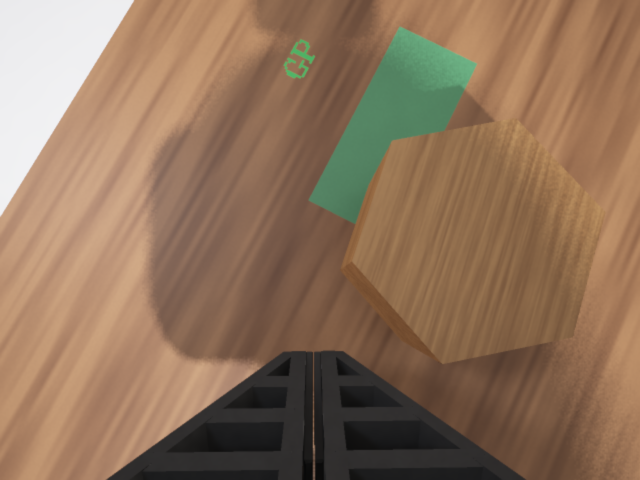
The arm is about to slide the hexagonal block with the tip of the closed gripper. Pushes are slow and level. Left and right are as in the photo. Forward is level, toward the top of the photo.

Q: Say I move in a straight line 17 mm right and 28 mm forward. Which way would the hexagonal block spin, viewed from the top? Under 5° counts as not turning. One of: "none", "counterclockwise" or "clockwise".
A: clockwise

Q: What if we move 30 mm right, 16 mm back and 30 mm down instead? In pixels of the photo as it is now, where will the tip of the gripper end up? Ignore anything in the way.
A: (416, 412)

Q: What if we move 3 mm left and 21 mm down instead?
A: (301, 361)

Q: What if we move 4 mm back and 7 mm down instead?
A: (313, 390)

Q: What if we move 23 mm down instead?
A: (313, 360)
